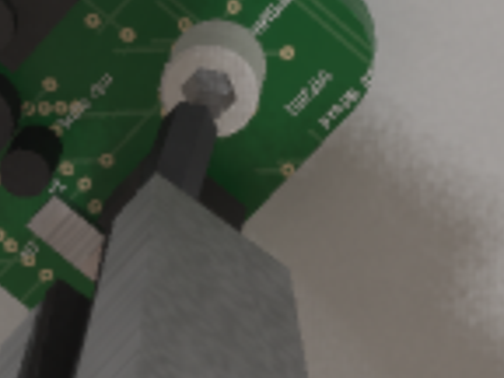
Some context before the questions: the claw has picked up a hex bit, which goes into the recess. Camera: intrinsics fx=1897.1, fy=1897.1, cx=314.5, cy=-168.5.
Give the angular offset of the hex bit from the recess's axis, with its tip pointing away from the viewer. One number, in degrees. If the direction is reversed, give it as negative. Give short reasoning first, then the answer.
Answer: If it were straight, the hex bit would be seen about 24° from end-on
It's seen about 33° from end-on
Its rear end leans 33 - 24 = 9° away from the viewer, so its tip points toward the viewer
Final answer: -9

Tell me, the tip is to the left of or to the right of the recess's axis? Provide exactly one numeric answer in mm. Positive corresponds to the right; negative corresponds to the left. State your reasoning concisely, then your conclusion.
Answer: Tip at (191, 122), recess at (208, 93)
Gap along the axis ≈ 6.0 mm
Pushed straight in, it lands at (200, 94)
Its miss has a component of 6.9 px to the left
Scale that way ≈ 11.78 px/mm
Offset = 6.9 / 11.78 = 0.6 mm
Final answer: -0.6
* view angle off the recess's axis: 23°
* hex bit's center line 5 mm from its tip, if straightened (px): (182, 147)
